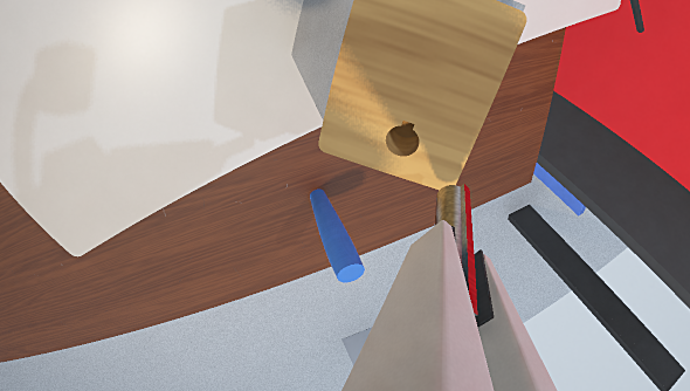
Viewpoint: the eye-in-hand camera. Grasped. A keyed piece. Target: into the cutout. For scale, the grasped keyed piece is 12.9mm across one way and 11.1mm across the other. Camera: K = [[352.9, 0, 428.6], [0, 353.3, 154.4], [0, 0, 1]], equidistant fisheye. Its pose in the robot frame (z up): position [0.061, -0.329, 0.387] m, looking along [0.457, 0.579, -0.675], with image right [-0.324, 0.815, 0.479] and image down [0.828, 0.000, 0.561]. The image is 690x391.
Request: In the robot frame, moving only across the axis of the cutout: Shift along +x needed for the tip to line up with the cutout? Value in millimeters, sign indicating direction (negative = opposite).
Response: -9.2
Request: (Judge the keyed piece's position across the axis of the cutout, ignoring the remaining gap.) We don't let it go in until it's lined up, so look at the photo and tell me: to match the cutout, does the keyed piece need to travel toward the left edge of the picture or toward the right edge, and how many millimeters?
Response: Toward the left edge, 20.6 mm
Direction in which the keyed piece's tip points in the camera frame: [0.06, -0.47, 0.88]
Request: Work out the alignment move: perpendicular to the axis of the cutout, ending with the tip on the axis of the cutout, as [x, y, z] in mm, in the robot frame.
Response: [-9.2, -19.3, -12.9]
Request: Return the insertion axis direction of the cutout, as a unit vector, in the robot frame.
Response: [0.00, 0.56, -0.83]
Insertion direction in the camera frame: [0.06, -0.47, 0.88]
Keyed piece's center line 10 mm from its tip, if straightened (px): [451, 214]
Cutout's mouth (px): [402, 141]
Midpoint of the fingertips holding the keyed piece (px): [451, 251]
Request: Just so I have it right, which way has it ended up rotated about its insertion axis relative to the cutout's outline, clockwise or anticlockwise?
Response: Clockwise
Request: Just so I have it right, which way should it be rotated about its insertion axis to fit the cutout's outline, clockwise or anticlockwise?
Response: Anticlockwise
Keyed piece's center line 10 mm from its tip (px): [451, 214]
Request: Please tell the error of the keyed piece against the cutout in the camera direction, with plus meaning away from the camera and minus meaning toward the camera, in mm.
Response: +14.1 mm
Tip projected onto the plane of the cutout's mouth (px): [451, 179]
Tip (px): [451, 197]
